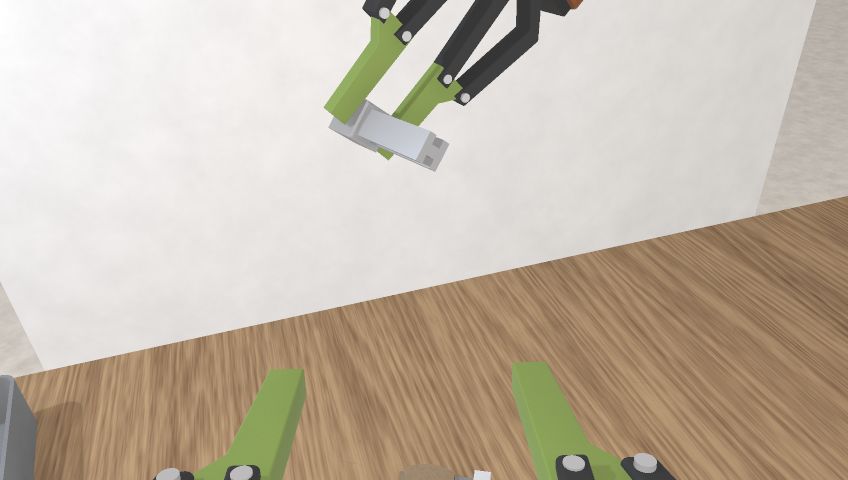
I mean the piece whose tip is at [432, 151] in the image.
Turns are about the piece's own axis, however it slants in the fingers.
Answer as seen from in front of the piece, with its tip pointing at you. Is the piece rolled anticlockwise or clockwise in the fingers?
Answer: anticlockwise
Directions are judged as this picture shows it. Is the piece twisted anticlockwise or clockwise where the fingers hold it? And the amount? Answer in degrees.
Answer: 8 deg anticlockwise
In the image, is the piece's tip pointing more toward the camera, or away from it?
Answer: toward
